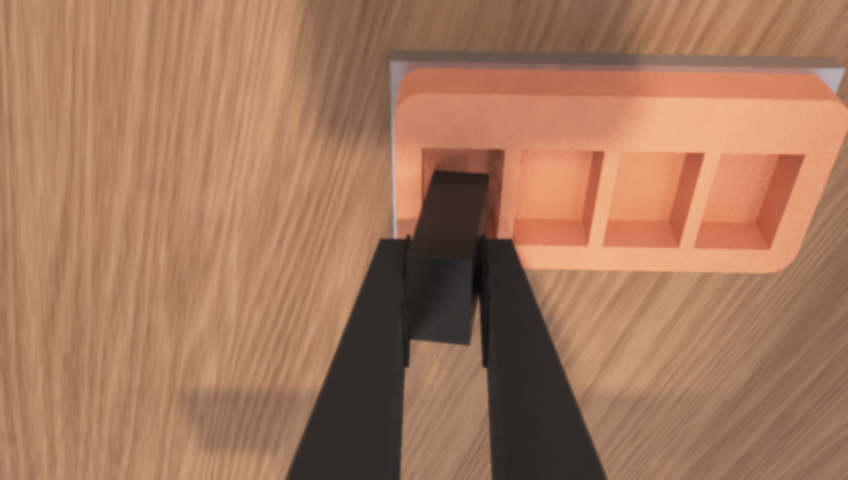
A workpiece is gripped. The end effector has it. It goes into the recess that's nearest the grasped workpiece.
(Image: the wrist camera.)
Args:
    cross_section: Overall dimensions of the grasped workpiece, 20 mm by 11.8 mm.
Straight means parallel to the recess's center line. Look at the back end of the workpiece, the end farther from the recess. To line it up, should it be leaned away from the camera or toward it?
Away

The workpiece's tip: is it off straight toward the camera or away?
Away, by 5°.

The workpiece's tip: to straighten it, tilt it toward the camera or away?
Toward, by 5°.

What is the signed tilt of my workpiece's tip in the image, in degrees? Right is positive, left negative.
8°

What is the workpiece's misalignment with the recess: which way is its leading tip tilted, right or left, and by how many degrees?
Right, 8 degrees

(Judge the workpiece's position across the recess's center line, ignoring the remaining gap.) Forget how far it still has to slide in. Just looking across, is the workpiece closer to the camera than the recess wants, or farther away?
farther away

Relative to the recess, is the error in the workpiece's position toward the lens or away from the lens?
Away from the lens

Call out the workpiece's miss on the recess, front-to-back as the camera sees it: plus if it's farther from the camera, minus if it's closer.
+1 mm
